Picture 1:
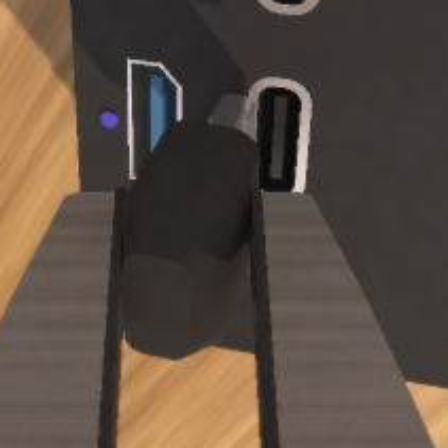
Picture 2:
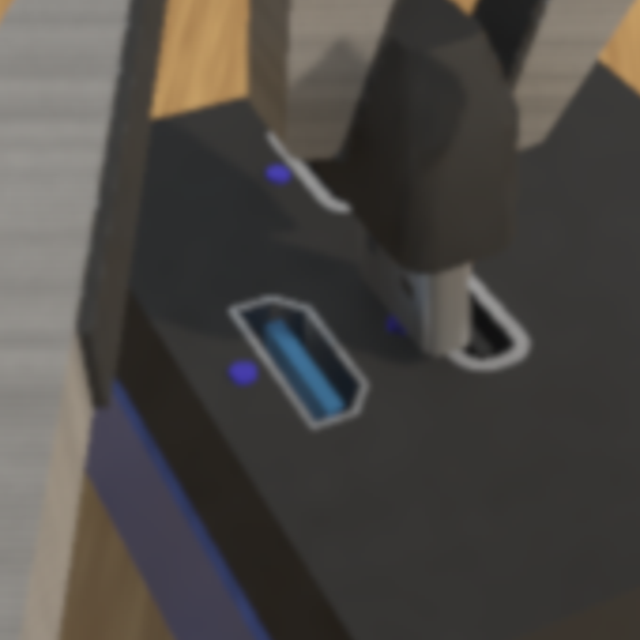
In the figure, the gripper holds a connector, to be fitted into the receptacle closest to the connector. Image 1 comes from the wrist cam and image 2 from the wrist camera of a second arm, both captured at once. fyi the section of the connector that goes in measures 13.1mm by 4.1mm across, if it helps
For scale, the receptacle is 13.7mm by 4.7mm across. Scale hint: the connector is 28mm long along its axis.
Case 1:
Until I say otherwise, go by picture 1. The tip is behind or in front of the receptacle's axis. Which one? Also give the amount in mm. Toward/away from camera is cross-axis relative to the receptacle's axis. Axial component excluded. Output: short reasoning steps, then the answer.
Picture 1: tip at (235, 146), receptacle at (277, 142)
Picture 2: tip at (412, 305), receptacle at (455, 307)
Let g be the gap along the axis, d the offset away from picture 1's camera, and s the offset to the right in picture 1
s ≈ -4.0 mm
In picture 1 it looks 1.9 mm out along the axis: 0.56 g + 0.83 d + 0.02 s = 1.9
In picture 2 it looks -0.1 mm out along the axis: 0.79 g - 0.59 d + 0.19 s = -0.1
Solving: g = 1.7 mm, d = 1.2 mm
=> behind, 1.2 mm

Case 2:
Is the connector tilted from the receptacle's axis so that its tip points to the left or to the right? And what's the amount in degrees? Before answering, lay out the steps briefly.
Tip at (235, 146)
20 mm back along its center line: (181, 257)
If it were straight, that would be at (190, 259)
The difference has a component of 9.6 px to the left
At about 10.61 px/mm, that's 9.6 / 10.61 = 0.9 mm
Its rear end leans asin(0.9 / 20) = 3° that way, so its tip points to the right
=> right, 3°
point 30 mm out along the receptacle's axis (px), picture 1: (214, 322)
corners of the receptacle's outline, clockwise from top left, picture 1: (258, 84), (302, 90), (294, 197), (253, 190)
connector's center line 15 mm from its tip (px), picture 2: (412, 150)
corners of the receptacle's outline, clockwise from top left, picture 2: (390, 268), (439, 254), (523, 349), (473, 366)
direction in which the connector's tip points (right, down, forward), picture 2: [0.00, 0.88, 0.47]
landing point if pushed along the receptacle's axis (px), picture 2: (411, 323)
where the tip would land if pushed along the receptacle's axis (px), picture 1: (239, 137)

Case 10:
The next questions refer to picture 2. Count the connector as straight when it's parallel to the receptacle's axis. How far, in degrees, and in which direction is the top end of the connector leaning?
2° to the left
